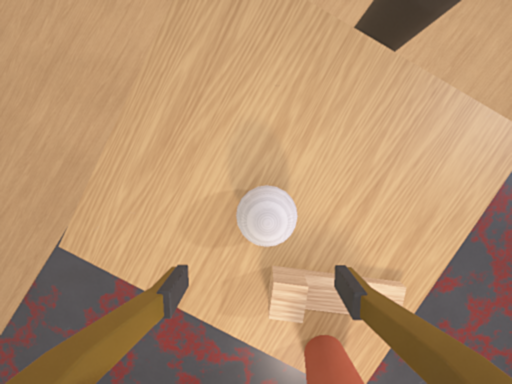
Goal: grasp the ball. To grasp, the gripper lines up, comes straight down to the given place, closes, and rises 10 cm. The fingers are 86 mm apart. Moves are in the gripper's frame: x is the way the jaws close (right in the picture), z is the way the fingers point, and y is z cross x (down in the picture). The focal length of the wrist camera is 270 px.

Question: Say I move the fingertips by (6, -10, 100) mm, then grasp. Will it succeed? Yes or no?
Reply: No
